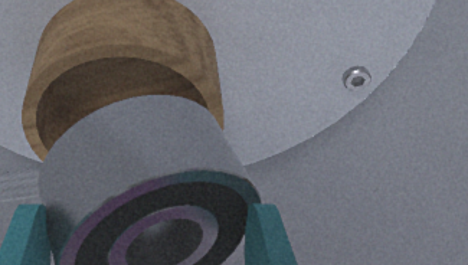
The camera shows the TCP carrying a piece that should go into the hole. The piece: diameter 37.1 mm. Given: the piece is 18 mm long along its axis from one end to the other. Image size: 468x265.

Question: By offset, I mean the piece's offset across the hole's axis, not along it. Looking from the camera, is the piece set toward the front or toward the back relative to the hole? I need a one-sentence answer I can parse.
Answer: It is set toward the front.

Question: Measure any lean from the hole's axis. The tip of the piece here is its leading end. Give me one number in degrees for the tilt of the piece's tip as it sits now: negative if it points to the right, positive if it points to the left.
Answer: +18°

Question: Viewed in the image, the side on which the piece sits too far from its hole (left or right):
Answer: Right

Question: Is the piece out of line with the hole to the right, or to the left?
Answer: right

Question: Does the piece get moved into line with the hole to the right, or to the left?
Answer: left
